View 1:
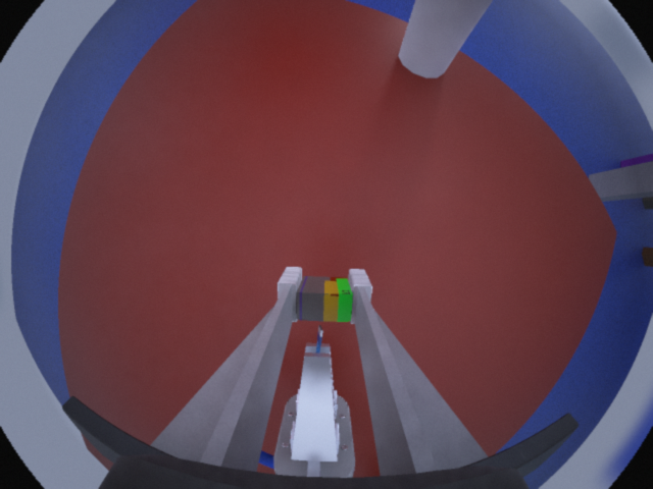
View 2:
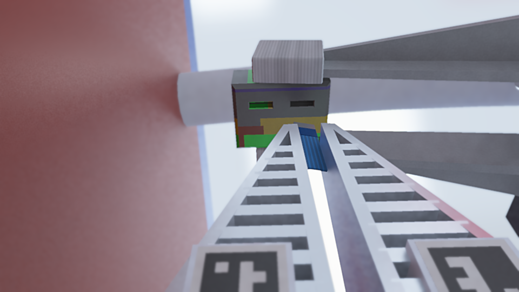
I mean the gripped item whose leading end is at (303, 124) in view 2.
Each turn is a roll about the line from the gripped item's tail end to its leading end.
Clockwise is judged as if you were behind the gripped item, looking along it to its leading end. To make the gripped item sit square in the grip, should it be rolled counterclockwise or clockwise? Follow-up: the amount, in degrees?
Counterclockwise, 11°

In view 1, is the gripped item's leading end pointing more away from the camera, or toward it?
Toward
